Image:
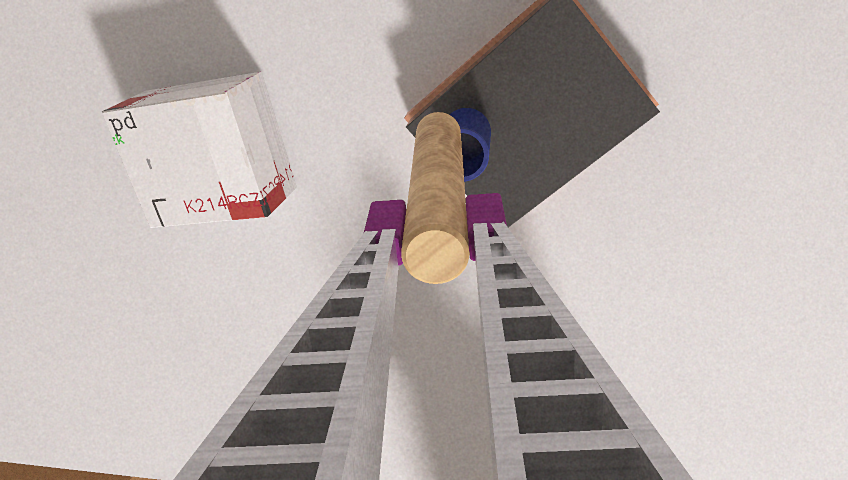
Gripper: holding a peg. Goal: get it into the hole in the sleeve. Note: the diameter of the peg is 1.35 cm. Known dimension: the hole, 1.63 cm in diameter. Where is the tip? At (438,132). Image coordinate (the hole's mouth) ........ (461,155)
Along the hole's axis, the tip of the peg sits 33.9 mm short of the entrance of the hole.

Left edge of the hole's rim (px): (438,154)
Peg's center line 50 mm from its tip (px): (436,197)
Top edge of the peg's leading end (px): (438,114)
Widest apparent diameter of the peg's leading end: 38 px
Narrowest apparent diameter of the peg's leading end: 36 px
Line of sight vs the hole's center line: 16°
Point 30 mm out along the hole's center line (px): (455,180)
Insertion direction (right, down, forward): [0.11, -0.37, 0.92]
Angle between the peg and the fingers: 0°
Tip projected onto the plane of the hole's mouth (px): (447,110)
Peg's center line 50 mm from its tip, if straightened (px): (418,182)

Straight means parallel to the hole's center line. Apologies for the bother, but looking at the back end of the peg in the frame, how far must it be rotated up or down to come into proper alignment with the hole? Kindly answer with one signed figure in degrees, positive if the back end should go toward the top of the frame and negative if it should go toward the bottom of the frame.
+4°

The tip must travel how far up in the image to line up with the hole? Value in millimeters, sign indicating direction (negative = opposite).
-16.1

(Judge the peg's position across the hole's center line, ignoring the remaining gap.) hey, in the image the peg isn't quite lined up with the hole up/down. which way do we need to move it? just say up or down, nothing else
down

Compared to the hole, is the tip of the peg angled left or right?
Left.
